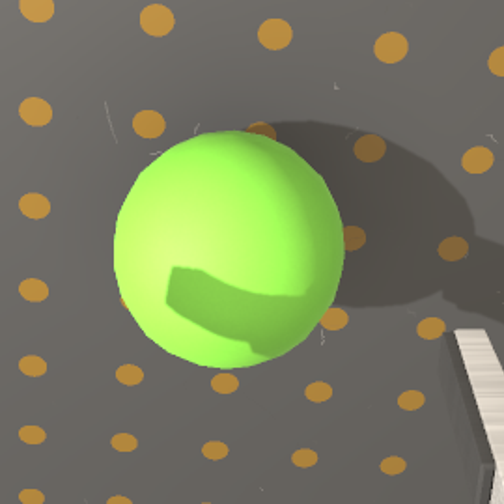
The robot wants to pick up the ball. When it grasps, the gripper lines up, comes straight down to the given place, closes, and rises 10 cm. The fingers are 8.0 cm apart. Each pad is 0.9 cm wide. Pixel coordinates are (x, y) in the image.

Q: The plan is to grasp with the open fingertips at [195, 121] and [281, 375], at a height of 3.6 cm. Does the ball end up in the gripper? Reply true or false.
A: true
